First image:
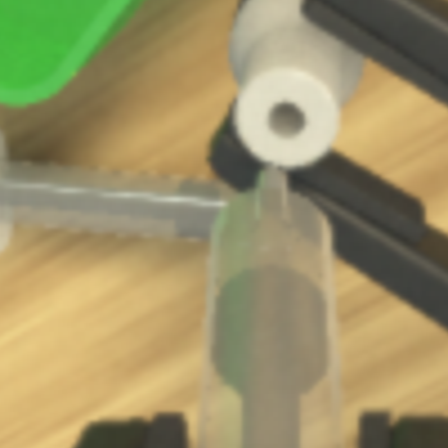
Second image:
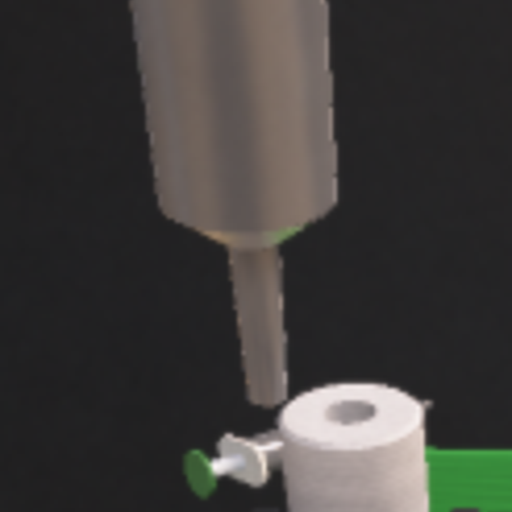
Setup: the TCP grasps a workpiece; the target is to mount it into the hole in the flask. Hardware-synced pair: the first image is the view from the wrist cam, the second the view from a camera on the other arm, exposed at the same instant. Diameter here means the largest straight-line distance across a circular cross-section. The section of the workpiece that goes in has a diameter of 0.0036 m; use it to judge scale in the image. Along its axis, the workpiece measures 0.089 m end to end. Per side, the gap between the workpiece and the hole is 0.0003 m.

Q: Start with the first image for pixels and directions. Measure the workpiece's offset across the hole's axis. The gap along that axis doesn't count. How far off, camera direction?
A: 5.9 mm too far from the camera.
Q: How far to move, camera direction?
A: 5.9 mm toward the camera.
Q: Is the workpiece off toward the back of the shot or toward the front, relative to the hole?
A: Toward the back
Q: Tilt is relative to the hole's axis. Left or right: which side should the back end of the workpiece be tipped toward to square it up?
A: Left
